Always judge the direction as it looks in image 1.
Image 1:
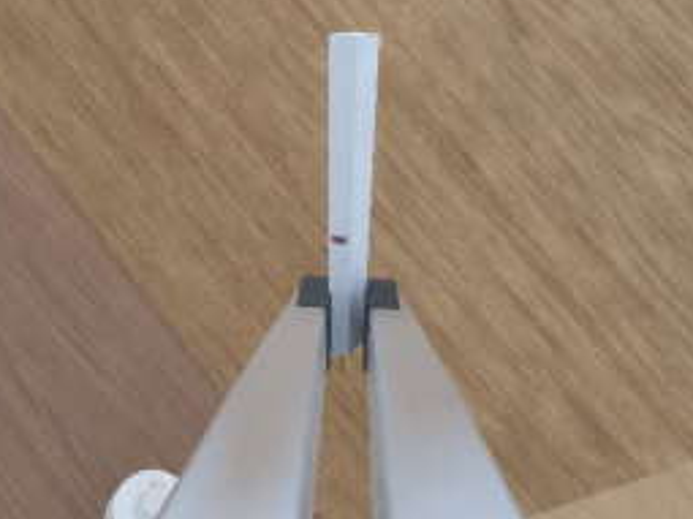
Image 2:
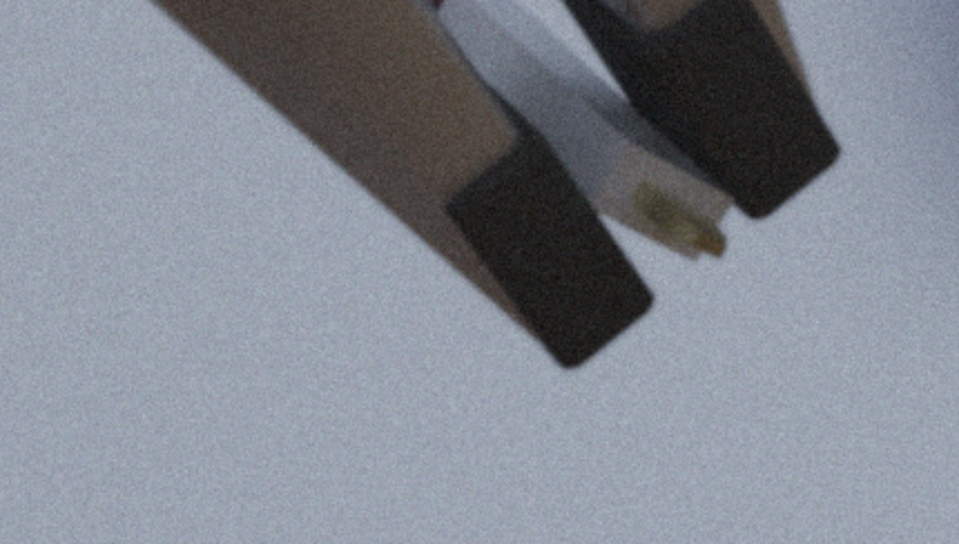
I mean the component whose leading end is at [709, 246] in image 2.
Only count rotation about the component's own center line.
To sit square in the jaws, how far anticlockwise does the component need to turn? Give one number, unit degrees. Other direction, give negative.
23
